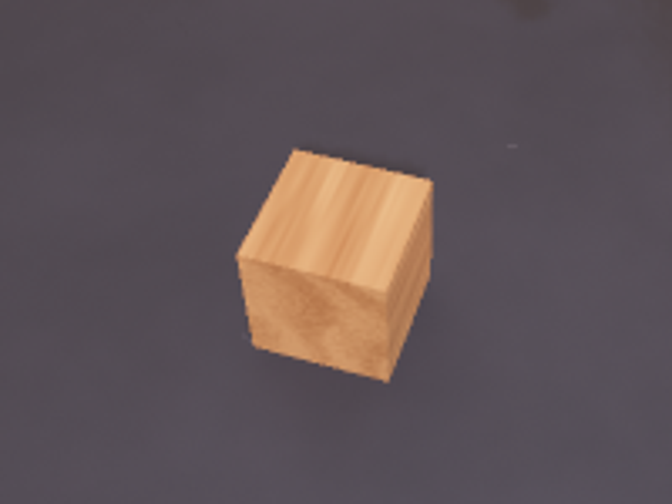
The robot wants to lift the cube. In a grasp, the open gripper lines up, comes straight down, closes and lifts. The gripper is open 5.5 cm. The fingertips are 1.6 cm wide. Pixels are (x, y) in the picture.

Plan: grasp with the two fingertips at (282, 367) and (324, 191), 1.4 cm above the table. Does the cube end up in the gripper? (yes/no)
yes
